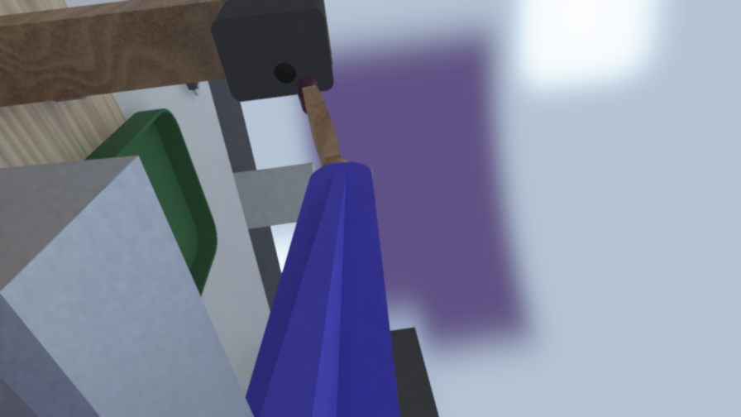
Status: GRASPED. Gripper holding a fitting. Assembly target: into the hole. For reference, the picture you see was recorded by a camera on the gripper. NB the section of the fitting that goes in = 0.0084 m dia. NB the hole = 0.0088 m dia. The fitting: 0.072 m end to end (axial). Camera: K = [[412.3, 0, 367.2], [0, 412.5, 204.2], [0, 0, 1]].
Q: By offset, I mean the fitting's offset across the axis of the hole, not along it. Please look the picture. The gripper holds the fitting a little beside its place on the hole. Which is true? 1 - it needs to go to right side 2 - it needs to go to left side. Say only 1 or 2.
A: 2

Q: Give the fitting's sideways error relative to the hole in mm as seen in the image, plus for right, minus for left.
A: +8.6 mm

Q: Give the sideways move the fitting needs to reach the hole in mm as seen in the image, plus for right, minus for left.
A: -8.6 mm

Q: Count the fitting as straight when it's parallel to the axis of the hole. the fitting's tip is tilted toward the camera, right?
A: yes

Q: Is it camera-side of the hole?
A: Yes.

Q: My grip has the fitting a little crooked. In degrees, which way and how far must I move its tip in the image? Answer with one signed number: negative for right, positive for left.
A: -13.2°

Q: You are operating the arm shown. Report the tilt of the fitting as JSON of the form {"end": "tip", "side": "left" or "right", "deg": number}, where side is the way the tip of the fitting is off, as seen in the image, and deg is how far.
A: {"end": "tip", "side": "left", "deg": 13.2}

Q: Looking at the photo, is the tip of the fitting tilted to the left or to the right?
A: To the left.
